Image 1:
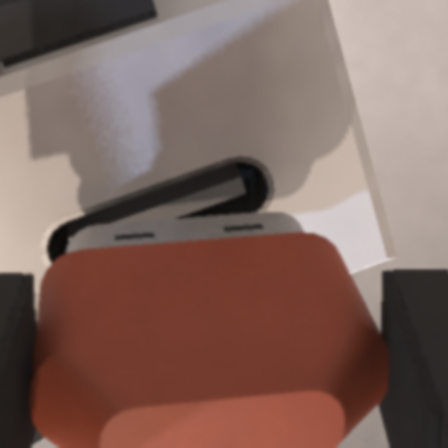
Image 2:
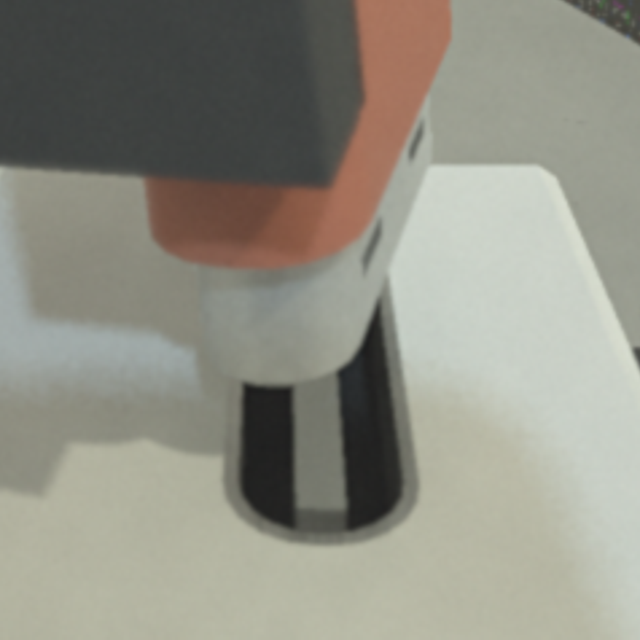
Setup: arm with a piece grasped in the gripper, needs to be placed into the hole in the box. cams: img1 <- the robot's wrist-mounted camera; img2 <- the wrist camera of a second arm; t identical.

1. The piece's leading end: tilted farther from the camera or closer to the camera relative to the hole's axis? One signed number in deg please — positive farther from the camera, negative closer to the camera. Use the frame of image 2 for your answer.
1.5

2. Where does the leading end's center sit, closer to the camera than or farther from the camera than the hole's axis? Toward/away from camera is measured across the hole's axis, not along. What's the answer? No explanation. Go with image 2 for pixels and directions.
Farther

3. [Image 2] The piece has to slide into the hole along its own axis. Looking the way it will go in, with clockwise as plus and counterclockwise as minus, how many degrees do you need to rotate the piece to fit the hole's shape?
-16.0°

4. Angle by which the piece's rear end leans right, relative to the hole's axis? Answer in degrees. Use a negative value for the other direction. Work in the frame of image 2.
-5.2

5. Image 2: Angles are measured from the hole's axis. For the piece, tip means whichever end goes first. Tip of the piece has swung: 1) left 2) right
2

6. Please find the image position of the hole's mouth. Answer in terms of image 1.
[158, 219]

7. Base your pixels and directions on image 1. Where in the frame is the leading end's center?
[186, 248]

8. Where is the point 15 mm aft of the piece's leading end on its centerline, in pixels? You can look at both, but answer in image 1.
[203, 330]

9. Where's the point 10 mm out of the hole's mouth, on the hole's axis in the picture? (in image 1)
[170, 271]

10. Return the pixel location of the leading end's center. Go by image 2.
[331, 240]

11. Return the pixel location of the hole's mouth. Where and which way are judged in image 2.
[315, 362]

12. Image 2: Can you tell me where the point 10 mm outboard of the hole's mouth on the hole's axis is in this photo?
[318, 190]

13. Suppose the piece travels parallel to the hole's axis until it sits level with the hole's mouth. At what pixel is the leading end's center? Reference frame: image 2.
[329, 339]

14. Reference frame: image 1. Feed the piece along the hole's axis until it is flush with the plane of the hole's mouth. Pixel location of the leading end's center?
[179, 218]

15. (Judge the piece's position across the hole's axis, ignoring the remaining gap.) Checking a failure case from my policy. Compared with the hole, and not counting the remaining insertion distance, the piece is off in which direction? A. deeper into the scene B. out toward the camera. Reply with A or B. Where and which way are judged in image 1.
A

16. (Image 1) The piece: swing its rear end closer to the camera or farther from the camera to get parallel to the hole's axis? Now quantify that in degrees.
5.1 degrees farther

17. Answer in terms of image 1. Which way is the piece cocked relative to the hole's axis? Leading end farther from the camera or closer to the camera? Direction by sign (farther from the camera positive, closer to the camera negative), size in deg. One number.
5.1
